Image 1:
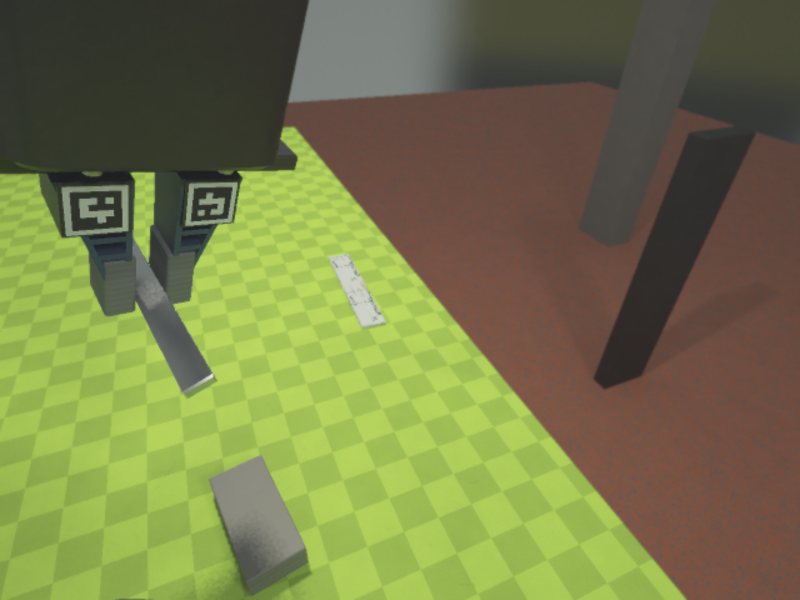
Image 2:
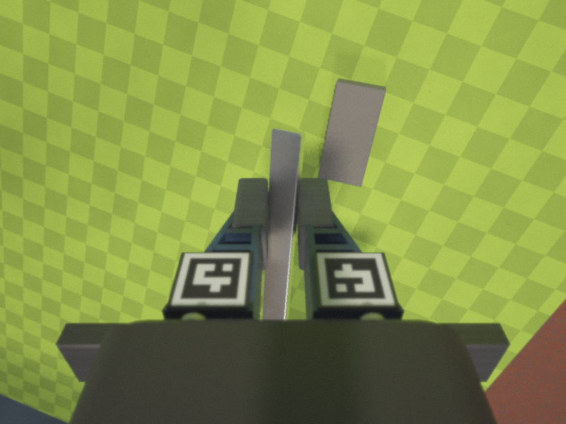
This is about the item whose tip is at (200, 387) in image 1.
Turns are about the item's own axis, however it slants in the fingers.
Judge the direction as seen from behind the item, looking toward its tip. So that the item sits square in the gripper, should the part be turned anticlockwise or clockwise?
anticlockwise
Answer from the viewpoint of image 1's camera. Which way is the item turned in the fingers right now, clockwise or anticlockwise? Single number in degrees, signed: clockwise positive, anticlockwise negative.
-24
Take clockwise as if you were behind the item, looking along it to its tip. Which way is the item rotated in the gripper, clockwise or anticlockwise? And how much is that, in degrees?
clockwise, 24°
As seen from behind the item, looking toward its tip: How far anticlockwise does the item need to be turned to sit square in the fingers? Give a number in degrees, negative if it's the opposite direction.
24
